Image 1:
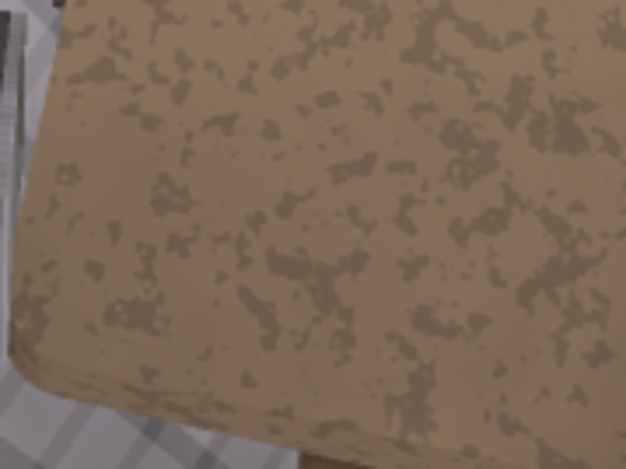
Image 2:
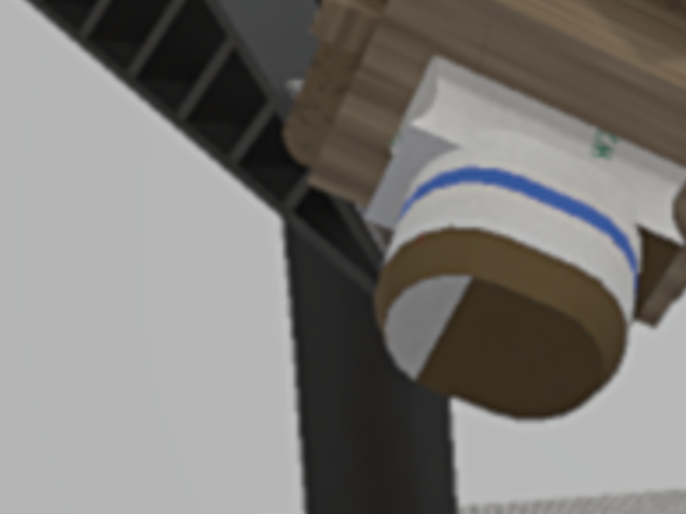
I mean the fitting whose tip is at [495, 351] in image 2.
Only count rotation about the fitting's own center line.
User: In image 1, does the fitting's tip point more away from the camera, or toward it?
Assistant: away
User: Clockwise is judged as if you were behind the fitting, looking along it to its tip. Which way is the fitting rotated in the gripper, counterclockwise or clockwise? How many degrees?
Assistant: clockwise, 10°
